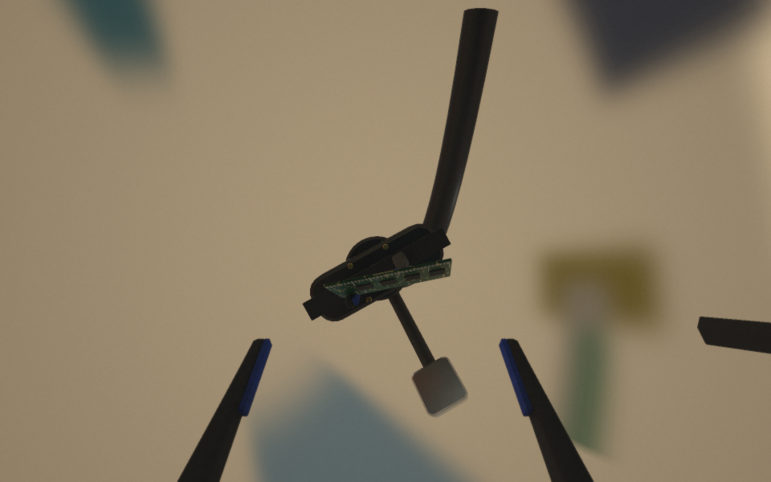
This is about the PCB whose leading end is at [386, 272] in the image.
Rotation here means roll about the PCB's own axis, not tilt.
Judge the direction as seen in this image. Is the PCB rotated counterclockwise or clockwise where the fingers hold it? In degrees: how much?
Clockwise, 17.9 degrees
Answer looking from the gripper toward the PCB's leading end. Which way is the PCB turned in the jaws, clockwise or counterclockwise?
Counterclockwise
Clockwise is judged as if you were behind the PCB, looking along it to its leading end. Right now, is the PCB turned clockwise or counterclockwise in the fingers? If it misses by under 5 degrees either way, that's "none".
Counterclockwise
